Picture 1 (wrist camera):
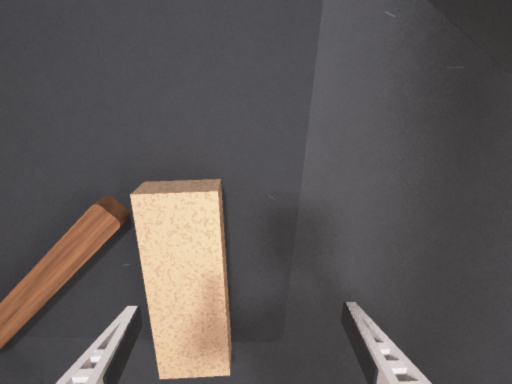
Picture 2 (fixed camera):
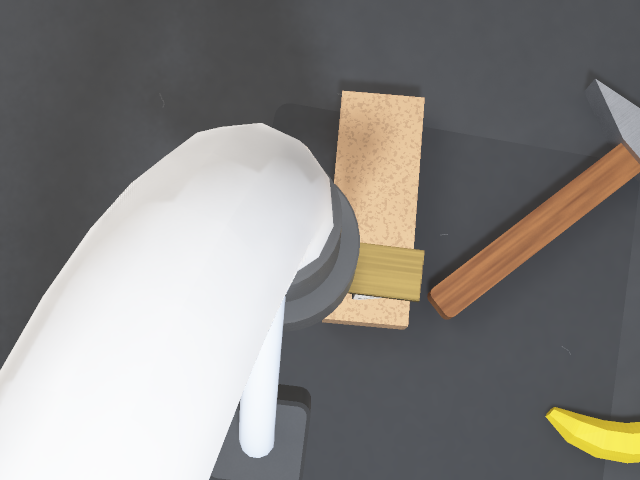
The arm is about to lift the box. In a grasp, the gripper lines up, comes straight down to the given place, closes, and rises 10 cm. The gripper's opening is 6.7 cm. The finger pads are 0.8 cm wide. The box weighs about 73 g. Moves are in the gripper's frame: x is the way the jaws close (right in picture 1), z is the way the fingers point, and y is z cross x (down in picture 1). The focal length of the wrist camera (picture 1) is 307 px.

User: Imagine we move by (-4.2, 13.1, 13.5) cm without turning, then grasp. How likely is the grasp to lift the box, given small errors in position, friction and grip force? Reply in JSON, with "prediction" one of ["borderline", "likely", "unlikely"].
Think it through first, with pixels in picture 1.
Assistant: Open fingertips: (156, 334) and (233, 332)
Their height above the table: 0.8 cm
Way in: clear.
The fingers overlap it by 2.3 cm from their tips.
Width at the pads: 5.7 cm
Once gripped, the pads press on it head-on.
Weight: about 73 g
Center of mass: (189, 283), 5.7 cm horizontally from the middle of where it's gripped
The pads can hold that.
Answer: {"prediction": "likely"}

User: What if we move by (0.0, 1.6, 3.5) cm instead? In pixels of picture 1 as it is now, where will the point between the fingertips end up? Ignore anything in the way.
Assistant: (243, 290)

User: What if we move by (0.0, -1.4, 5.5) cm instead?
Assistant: (242, 214)

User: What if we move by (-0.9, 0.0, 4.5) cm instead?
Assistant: (223, 249)

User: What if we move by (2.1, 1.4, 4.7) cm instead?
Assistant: (286, 271)

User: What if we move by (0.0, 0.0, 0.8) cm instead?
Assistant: (243, 299)

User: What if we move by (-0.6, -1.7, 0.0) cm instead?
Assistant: (223, 269)

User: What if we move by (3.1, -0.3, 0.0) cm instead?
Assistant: (334, 304)

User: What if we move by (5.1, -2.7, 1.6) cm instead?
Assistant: (382, 218)
